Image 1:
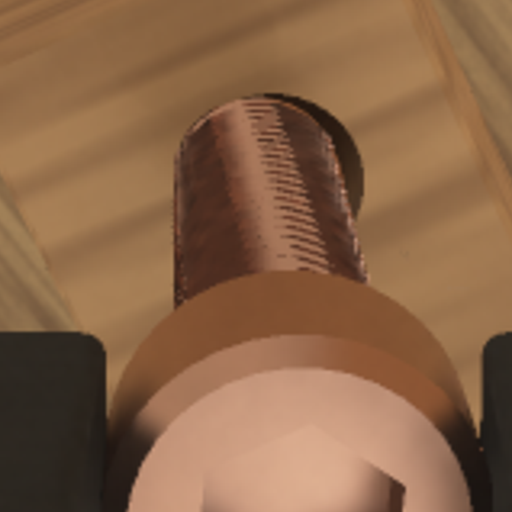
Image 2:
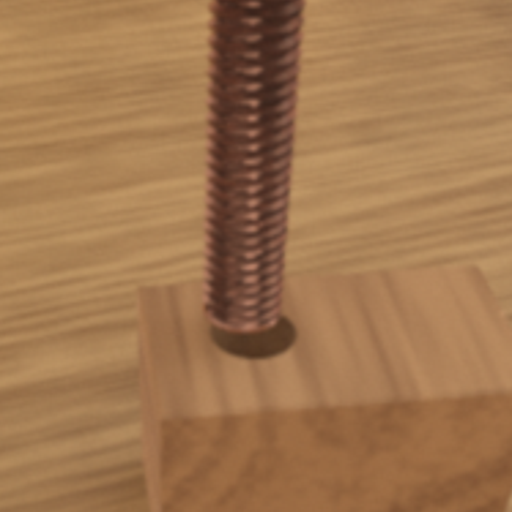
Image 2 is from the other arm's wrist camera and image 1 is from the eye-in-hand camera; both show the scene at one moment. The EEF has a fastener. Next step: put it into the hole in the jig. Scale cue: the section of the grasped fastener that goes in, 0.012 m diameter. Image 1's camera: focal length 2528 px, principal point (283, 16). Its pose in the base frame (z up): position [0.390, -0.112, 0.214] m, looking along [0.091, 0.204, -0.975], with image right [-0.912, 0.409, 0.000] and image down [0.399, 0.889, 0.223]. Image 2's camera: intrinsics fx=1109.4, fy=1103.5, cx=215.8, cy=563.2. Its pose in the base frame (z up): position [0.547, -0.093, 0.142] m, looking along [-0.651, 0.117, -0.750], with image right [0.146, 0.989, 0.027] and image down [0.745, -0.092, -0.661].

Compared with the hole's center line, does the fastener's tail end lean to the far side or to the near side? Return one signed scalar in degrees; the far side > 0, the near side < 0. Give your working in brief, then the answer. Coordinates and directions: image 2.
Tip at (241, 311)
30 mm back along its center line: (251, 112)
If it were straight, that would be at (252, 117)
The difference has a component of 5.1 px to the far side
At about 3.73 px/mm, that's 5.1 / 3.73 = 1.4 mm
Its tail end leans asin(1.4 / 30) = 3° that way, so its tip points to the near side
So: 3
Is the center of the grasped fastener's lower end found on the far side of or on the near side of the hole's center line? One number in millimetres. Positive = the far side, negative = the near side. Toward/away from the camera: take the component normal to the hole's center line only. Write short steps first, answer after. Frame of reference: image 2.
Image 2: tip at (241, 311), hole at (253, 332)
Image 1: tip at (256, 176), hole at (272, 182)
Let g be the gap along the axis, d the offset away from image 2's camera, and s the offset to the right in image 2
s ≈ -1.9 mm
In image 2 it looks 2.9 mm out along the axis: 0.8 g + 0.6 d = 2.9
In image 1 it looks -1.1 mm across the axis (right is positive): 0.97 d + 0.23 s = -1.1
Solving: g = 4.1 mm, d = -0.7 mm
So: -0.7
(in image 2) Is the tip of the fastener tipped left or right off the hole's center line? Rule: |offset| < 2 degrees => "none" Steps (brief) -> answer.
Tip at (241, 311)
30 mm back along its center line: (251, 112)
If it were straight, that would be at (252, 117)
The difference has a component of 0.7 px left
At about 7.8 px/mm, that's 0.7 / 7.8 = 0.1 mm
Its tail end leans asin(0.1 / 30) = 0° that way
So: none
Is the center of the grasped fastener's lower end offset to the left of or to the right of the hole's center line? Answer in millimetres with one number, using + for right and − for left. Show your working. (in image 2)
Tip at (241, 311), hole at (253, 332)
Gap along the axis ≈ 4.1 mm
Pushed straight in, it lands at (240, 334)
Its miss has a component of 12.7 px left
Scale that way ≈ 6.62 px/mm
Offset = 12.7 / 6.62 = 1.9 mm
So: -1.9
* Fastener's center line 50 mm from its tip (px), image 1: (289, 444)
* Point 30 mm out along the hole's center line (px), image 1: (270, 325)
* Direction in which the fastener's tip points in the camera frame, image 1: [-0.04, -0.21, 0.98]
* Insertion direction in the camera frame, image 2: [-0.03, 0.66, 0.75]
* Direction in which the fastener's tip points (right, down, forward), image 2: [-0.03, 0.69, 0.72]
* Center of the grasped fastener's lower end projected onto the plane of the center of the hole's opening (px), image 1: (257, 159)
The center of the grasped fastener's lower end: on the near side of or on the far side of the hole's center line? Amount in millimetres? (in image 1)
Near side, 1.7 mm
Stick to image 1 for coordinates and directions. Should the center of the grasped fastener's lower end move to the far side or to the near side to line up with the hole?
Far side
